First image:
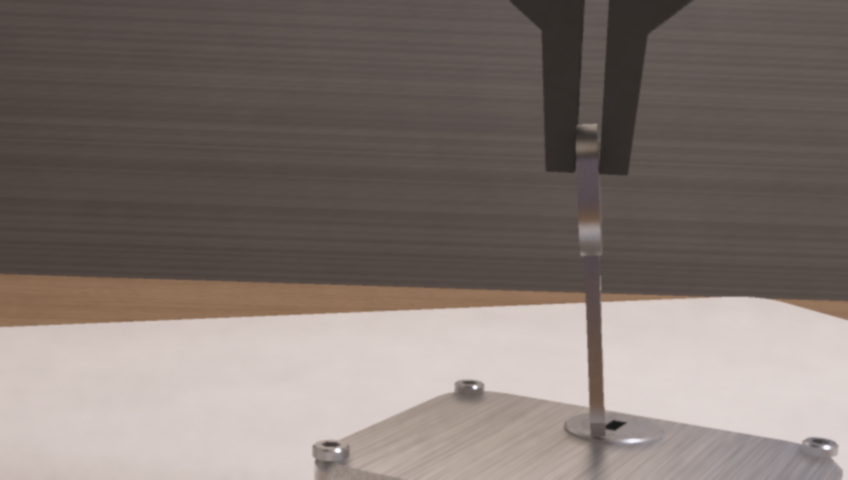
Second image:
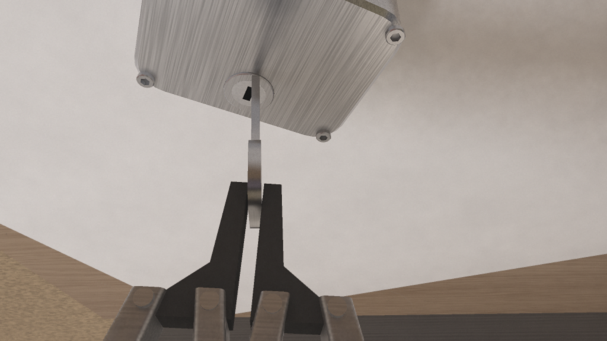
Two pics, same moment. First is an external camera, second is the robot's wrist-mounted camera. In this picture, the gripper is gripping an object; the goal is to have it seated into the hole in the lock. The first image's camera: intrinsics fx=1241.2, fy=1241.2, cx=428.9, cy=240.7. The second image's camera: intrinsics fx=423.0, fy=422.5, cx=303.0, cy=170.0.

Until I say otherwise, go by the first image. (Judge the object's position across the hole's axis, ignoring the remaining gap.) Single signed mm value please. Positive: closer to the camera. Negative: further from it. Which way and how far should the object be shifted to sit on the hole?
-8.4
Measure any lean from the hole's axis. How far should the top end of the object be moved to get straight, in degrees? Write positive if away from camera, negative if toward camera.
-3°
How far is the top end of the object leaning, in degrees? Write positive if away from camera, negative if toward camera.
+3°
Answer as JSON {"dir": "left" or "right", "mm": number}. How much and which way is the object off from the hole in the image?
{"dir": "left", "mm": 2.9}
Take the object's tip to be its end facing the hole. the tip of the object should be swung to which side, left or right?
left
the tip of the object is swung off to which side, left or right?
right
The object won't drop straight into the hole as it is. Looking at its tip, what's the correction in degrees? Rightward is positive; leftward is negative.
-5°
